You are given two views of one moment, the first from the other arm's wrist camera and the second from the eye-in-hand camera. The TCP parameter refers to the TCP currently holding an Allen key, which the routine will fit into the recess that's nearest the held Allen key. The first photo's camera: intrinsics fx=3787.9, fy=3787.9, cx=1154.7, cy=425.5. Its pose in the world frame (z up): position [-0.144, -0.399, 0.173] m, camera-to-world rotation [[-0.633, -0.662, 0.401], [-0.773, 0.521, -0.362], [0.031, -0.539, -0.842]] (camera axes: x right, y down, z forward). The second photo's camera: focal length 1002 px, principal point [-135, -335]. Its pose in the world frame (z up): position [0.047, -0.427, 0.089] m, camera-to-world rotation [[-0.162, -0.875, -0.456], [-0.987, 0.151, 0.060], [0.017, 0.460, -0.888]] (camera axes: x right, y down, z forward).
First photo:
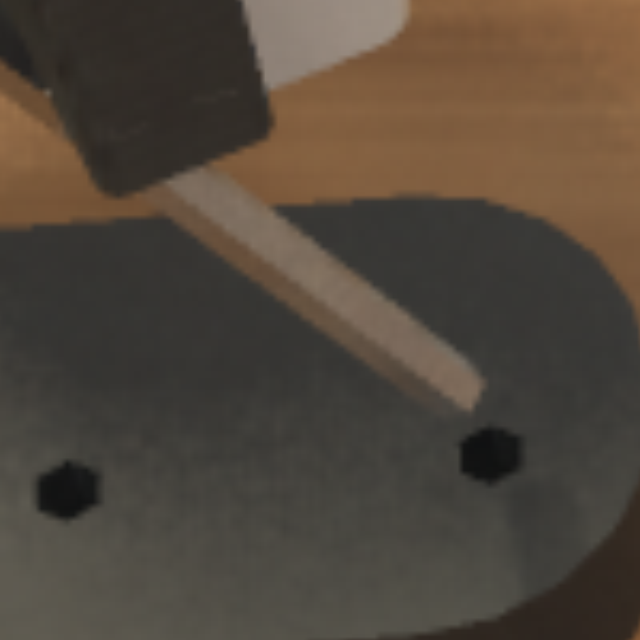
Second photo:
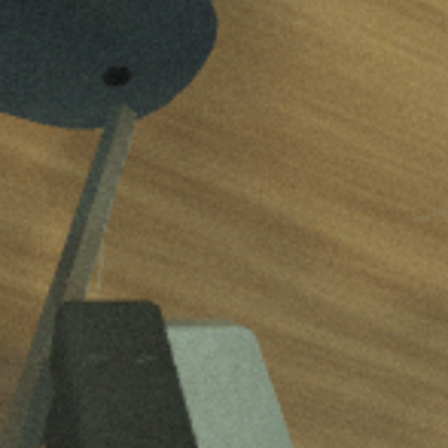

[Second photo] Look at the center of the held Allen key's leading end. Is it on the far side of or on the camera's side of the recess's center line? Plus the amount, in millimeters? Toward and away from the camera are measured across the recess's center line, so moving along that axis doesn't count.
0.7 mm to the camera's side
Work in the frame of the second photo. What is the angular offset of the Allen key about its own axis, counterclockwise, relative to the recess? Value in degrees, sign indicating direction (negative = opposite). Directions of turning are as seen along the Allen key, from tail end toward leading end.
23
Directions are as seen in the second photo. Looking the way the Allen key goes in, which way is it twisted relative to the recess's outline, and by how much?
Counterclockwise, 23°
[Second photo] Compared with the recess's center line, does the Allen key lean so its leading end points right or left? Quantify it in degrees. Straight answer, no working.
21° right
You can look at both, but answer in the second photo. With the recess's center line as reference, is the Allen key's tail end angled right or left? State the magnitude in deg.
21° left
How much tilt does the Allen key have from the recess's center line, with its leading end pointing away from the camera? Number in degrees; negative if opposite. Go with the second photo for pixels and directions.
20
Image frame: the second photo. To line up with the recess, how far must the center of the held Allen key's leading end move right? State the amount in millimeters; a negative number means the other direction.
0.5
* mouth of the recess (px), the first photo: [490, 454]
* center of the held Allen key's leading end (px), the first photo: [460, 394]
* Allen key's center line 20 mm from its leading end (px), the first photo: [197, 196]
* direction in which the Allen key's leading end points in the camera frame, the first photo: [0.45, 0.44, 0.78]
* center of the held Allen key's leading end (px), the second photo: [123, 115]
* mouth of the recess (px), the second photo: [116, 76]
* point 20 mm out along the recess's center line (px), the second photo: [168, 253]
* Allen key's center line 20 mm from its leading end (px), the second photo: [78, 257]
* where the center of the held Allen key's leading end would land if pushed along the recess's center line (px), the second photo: [111, 73]
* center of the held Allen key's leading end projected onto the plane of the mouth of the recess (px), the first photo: [473, 452]
